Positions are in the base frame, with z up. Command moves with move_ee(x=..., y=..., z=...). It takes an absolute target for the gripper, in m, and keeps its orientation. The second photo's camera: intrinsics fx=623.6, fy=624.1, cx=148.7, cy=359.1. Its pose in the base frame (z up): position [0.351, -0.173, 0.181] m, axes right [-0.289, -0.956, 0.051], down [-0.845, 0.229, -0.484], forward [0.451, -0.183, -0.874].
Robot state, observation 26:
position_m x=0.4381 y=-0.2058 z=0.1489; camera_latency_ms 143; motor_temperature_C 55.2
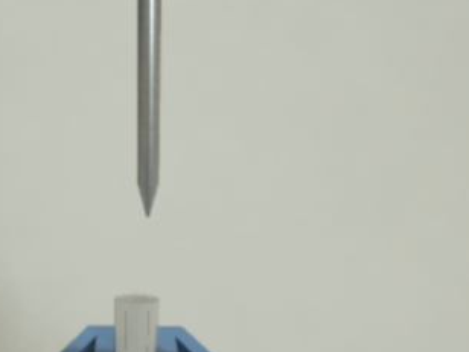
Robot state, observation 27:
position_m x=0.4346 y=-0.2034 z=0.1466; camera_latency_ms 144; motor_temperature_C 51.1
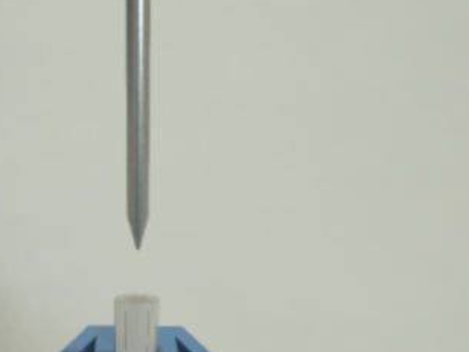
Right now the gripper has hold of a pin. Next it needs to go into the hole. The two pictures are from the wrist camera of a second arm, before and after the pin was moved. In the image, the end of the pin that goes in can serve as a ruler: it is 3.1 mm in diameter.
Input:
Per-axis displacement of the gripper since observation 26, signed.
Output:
x=-0.0035 y=0.0024 z=-0.0023
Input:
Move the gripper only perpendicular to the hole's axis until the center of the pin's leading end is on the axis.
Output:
move_ee(x=0.4347, y=-0.2034, z=0.1465)
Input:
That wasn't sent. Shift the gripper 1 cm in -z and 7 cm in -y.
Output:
move_ee(x=0.4346, y=-0.2734, z=0.1366)
